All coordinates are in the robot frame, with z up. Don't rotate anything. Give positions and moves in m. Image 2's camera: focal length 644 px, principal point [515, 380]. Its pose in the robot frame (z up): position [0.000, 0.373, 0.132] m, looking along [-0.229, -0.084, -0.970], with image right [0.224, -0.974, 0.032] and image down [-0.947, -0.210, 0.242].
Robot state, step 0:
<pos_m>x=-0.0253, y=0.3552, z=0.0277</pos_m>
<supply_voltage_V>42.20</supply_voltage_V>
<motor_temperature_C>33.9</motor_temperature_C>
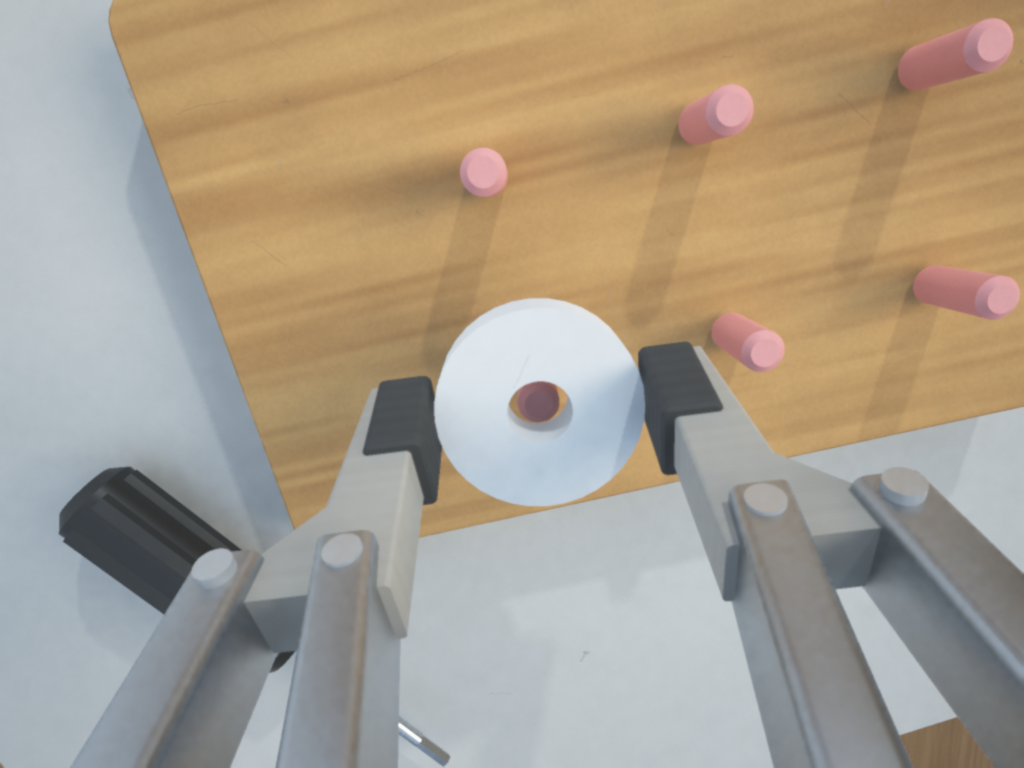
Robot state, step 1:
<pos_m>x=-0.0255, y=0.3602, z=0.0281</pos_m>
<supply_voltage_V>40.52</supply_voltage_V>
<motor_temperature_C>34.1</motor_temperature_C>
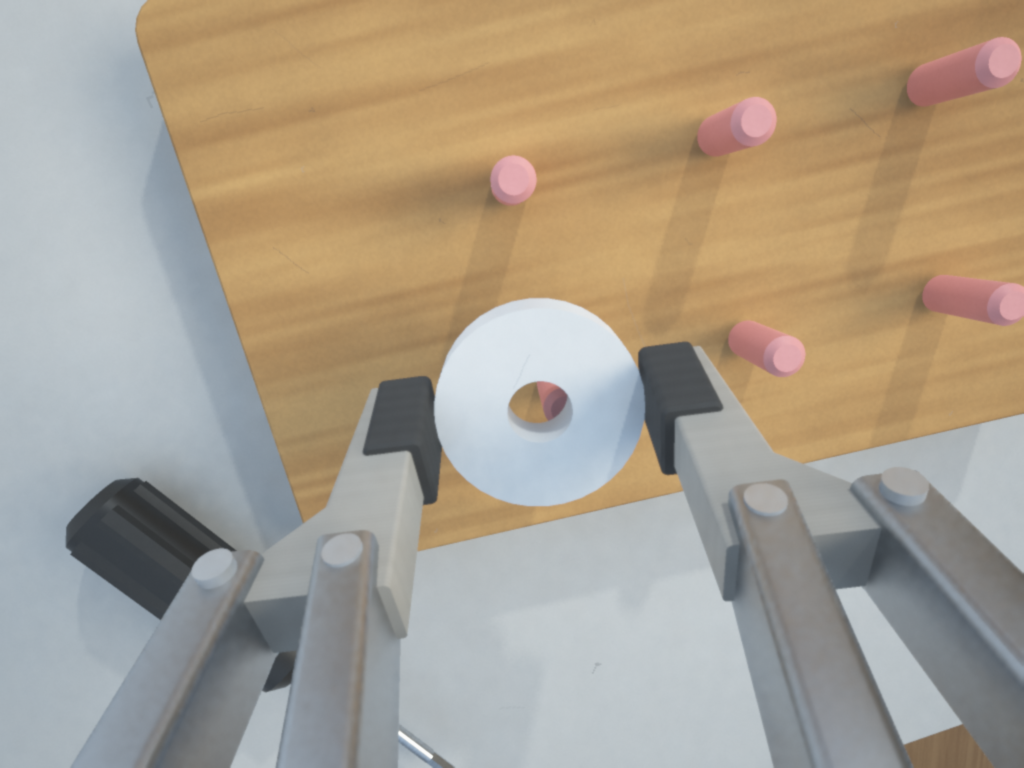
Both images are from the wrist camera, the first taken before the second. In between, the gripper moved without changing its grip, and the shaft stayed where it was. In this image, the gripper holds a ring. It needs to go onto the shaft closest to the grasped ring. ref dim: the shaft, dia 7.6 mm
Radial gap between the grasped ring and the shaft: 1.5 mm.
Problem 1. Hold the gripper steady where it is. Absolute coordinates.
x=-0.0255, y=0.3602, z=0.0281
